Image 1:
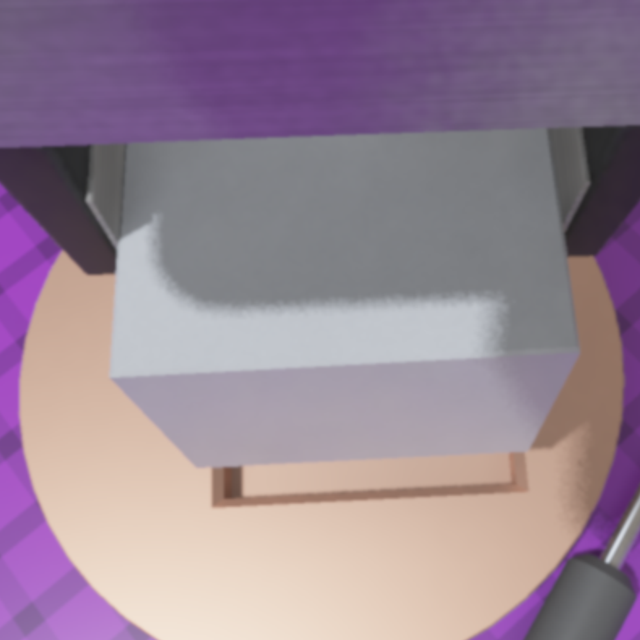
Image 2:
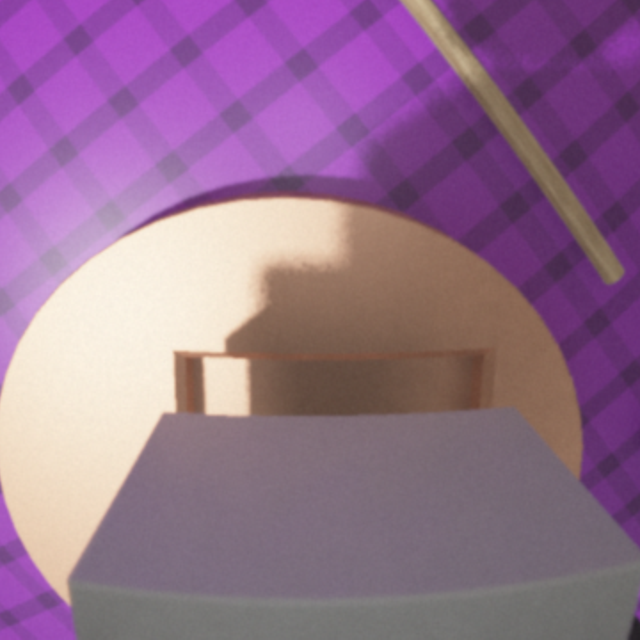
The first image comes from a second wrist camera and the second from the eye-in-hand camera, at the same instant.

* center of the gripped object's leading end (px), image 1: (355, 308)
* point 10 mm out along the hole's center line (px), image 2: (334, 525)
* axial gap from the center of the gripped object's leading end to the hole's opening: 19 mm
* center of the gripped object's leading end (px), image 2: (336, 558)
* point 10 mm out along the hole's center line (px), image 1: (358, 329)
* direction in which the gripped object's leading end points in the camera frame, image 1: [0.05, 0.36, 0.93]
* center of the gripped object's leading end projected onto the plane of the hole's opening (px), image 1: (362, 349)
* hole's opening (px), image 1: (362, 349)
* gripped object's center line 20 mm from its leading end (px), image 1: (346, 246)
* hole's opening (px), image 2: (332, 493)

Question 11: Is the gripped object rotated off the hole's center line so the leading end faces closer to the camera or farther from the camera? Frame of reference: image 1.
closer

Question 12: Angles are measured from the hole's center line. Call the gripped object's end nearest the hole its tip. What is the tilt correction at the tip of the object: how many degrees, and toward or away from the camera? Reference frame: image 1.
2° away from the camera
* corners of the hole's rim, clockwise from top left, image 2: (183, 360), (486, 357), (460, 591), (195, 593)

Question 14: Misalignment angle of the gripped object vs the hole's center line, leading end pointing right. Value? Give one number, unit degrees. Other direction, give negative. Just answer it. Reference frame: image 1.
-1
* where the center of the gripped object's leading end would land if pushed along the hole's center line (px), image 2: (332, 493)

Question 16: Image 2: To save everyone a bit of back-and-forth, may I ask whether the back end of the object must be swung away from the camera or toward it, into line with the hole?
Away

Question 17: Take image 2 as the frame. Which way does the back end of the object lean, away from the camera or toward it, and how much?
Toward the camera, 2 degrees.
